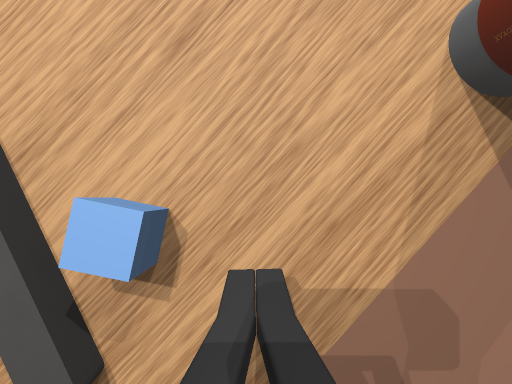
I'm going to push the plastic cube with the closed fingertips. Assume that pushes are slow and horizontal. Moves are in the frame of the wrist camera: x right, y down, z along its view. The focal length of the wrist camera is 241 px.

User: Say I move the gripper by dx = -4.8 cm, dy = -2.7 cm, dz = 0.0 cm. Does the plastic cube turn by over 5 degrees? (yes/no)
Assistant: yes
